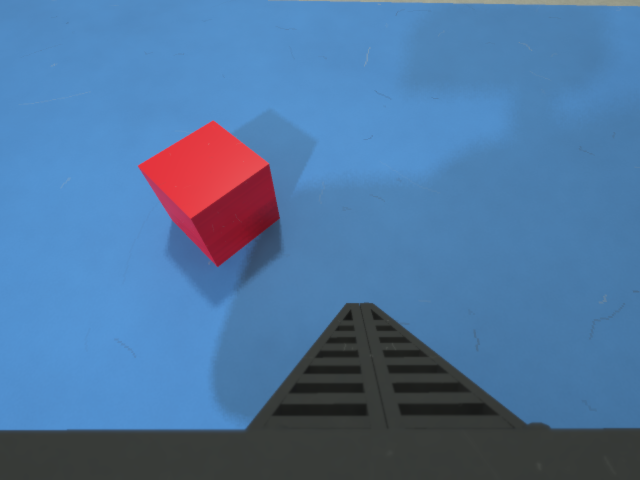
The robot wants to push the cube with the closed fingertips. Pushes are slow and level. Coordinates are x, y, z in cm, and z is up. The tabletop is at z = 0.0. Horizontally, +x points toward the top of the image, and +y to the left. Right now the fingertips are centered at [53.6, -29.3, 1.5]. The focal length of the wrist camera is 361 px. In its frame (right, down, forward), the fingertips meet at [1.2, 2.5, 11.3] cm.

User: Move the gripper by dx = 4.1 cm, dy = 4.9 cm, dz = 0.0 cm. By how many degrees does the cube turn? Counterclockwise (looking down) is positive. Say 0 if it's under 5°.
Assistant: -13
